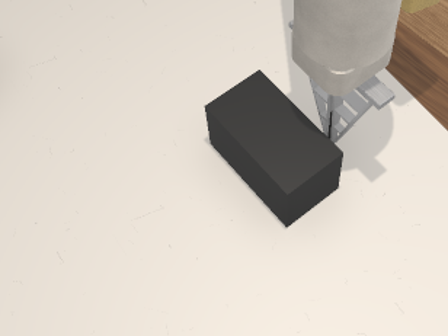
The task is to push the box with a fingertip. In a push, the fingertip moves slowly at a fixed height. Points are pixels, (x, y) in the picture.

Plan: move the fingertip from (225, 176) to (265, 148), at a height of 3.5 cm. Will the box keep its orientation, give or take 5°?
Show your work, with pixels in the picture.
In the picture, it goes mostly right.
The center of mass is at (272, 148). Projected to the push's height, it's at (272, 142).
The push's line passes through the center of mass.
Pushing right, through the center of mass, slides it with almost no turn.
Answer: Yes.
